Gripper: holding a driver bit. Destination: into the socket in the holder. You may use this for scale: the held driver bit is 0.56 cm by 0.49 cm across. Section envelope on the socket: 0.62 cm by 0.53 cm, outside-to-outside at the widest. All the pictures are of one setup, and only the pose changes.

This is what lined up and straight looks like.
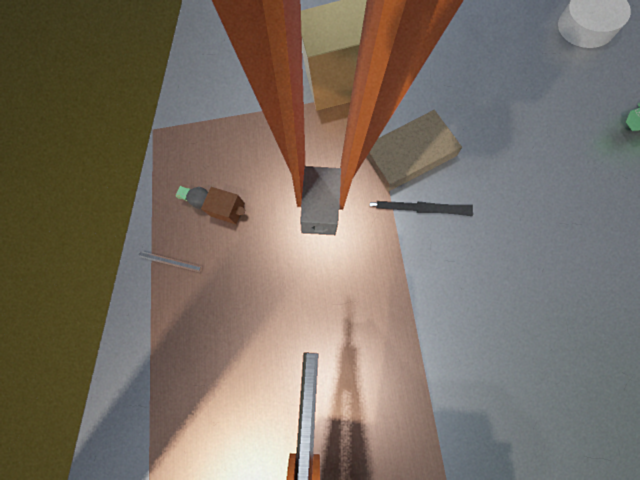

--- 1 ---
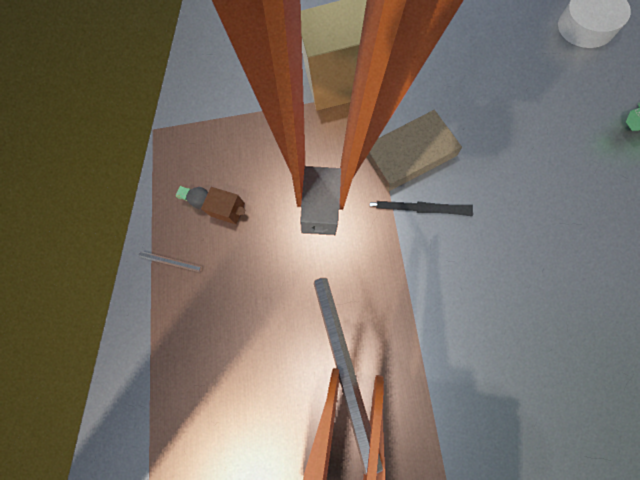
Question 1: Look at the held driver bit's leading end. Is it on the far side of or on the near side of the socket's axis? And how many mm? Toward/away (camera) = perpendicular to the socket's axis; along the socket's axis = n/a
Near side, 4.8 mm

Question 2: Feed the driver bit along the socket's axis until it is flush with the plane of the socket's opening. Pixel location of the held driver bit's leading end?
[323, 224]

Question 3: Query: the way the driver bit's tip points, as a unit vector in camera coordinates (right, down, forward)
[-0.26, -0.86, 0.45]

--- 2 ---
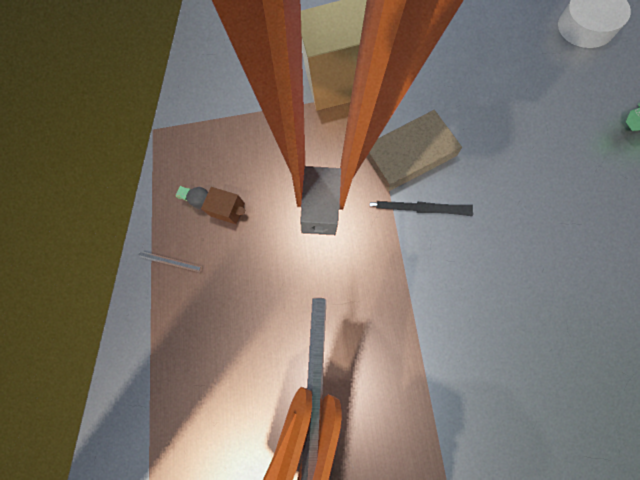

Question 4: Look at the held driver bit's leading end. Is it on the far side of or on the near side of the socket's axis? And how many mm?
Far side, 0.1 mm

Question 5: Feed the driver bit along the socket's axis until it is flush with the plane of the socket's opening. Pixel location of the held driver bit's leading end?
[323, 229]

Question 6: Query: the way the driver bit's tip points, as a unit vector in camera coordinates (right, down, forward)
[0.05, -0.95, 0.31]

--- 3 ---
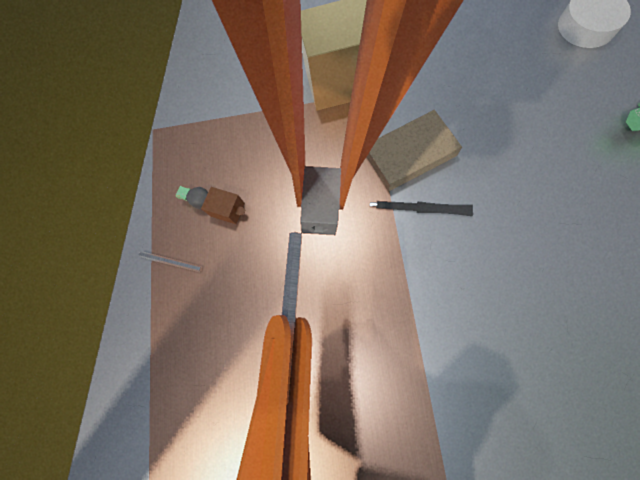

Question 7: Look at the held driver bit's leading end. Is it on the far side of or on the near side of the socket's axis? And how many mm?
Near side, 1.4 mm

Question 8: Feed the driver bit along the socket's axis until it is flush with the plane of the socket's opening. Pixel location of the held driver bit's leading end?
[296, 226]

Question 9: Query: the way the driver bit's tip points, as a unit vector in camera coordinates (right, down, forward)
[0.06, -0.95, 0.32]

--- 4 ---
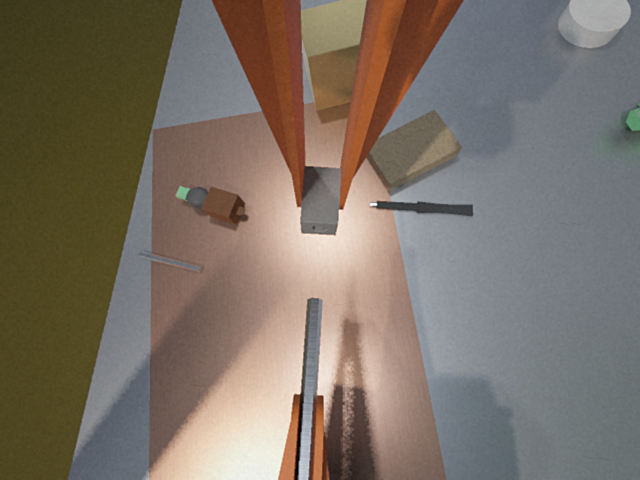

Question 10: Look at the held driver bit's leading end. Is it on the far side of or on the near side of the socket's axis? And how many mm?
Near side, 3.3 mm

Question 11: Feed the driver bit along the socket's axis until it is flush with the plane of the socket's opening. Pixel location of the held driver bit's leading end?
[319, 226]

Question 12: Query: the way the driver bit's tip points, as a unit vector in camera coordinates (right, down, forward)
[0.06, -0.93, 0.36]

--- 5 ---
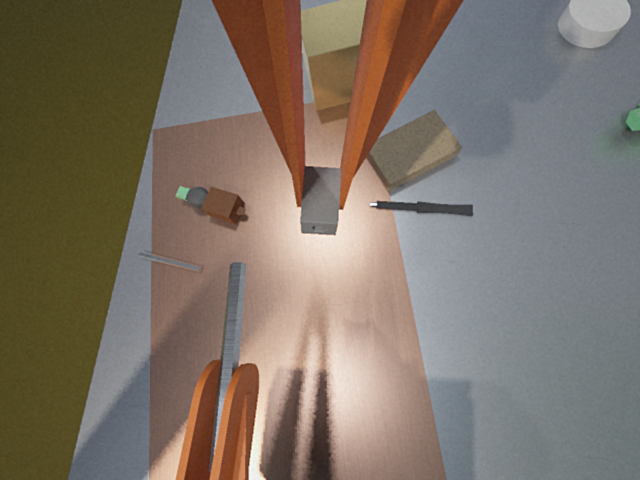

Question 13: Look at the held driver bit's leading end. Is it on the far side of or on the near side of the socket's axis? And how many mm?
Near side, 8.3 mm

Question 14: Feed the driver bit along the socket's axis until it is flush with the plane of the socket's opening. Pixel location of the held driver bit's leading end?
[245, 213]

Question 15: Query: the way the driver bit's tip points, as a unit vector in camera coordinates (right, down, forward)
[-0.02, -0.91, 0.42]

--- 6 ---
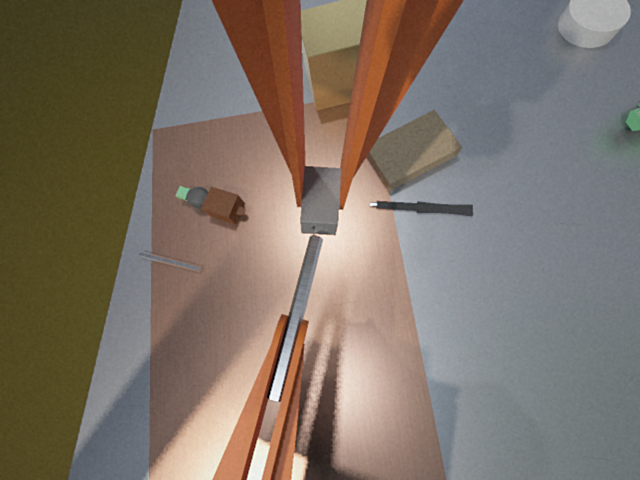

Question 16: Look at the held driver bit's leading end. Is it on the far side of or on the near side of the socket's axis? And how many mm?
Near side, 1.1 mm

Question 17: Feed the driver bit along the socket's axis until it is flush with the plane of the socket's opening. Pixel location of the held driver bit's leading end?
[317, 228]

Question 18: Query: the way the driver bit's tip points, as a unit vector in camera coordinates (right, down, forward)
[0.24, -0.93, 0.27]

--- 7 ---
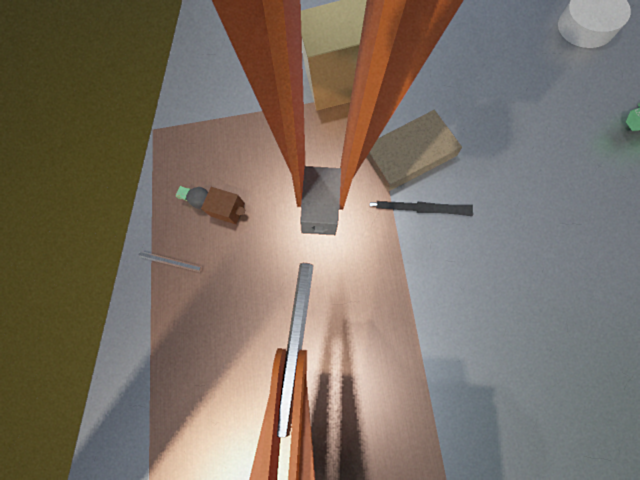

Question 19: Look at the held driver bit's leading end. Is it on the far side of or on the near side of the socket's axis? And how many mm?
Far side, 1.2 mm

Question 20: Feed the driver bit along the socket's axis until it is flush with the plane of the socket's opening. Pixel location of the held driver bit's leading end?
[309, 229]

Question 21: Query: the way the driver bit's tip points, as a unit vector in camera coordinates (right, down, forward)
[0.13, -0.96, 0.26]
